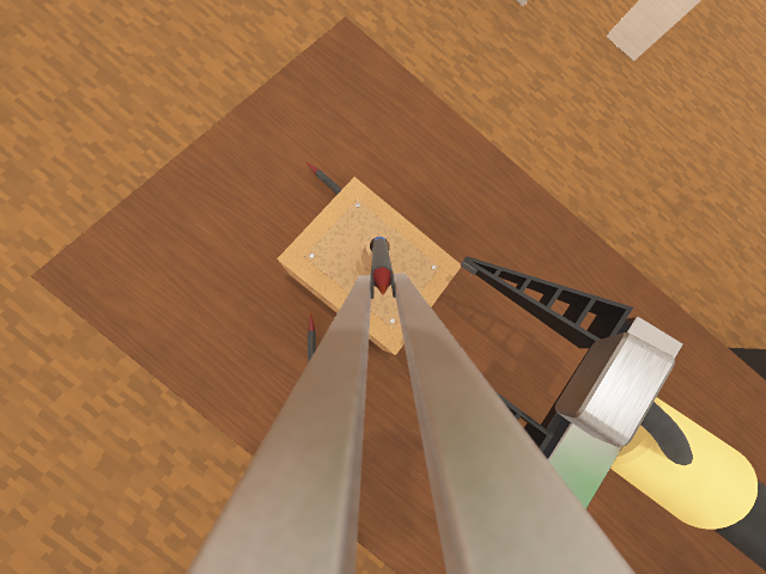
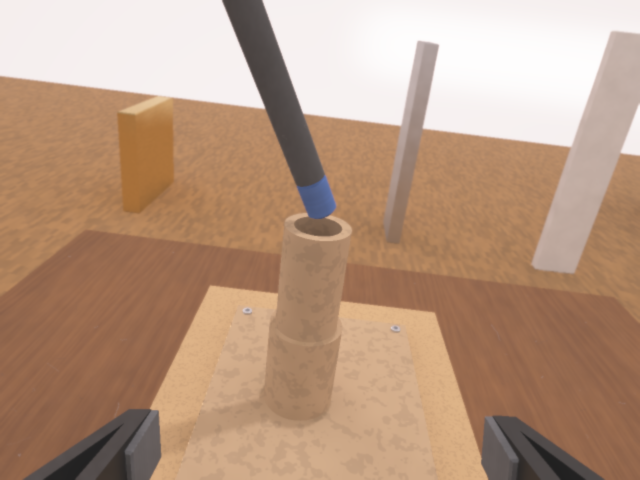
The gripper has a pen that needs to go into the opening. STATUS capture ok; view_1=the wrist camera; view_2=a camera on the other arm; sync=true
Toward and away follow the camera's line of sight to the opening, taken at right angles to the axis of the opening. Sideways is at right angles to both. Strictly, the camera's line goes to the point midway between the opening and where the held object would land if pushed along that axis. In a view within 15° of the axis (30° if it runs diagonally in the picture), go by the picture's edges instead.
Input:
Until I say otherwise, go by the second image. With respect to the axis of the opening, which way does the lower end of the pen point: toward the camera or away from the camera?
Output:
Away
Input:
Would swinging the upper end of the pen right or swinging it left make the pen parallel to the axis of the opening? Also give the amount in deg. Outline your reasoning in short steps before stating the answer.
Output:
Lower end at (322, 212)
50 mm back along its center line: (262, 54)
If it were straight, that would be at (344, 41)
The difference has a component of 77.5 px left
At about 3.77 px/mm, that's 77.5 / 3.77 = 20.6 mm
Its upper end leans asin(20.6 / 50) = 24° that way, so its lower end points right
Answer: Right, 24 deg
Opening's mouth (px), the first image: (379, 246)
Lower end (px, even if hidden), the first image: (379, 242)
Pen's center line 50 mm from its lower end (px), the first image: (380, 254)
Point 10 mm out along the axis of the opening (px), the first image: (381, 242)
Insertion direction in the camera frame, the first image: [-0.16, 0.16, 0.97]
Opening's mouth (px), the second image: (318, 226)
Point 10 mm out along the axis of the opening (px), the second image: (321, 196)
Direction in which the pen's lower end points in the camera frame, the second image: [0.32, 0.79, 0.52]
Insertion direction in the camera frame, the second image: [-0.11, 0.90, 0.41]
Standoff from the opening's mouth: 4.3 mm
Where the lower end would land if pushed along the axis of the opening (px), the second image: (321, 224)
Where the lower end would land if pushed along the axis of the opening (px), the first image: (379, 244)
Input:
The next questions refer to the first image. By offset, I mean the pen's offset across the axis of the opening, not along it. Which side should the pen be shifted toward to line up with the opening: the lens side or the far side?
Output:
the lens side
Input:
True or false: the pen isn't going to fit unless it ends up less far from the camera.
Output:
True
